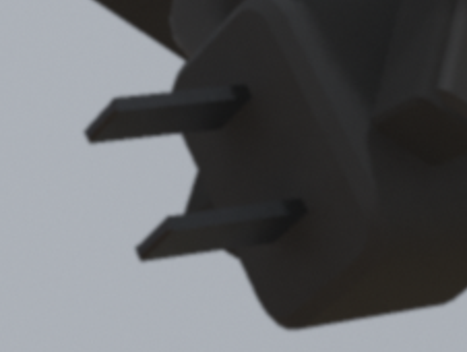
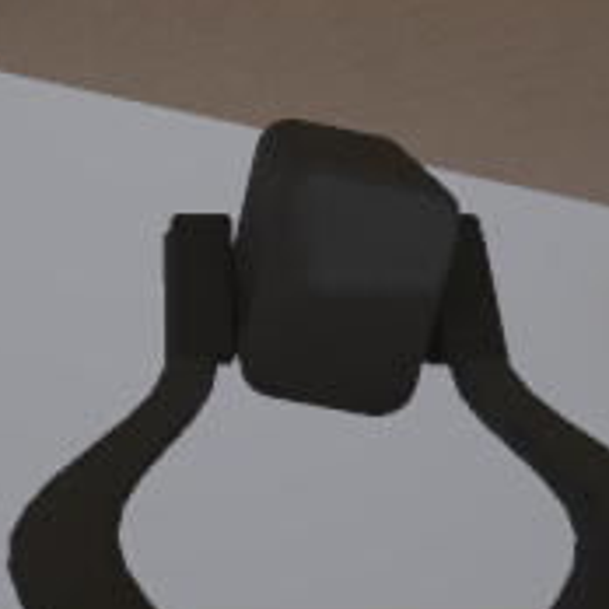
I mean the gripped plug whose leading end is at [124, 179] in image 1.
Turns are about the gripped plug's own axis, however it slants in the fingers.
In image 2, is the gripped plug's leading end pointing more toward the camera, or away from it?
Away
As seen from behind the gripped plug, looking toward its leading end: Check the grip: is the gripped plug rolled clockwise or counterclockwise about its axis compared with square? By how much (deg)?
11° clockwise
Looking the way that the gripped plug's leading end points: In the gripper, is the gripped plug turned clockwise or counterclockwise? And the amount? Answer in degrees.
11° clockwise
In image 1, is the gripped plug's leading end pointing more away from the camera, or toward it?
Toward
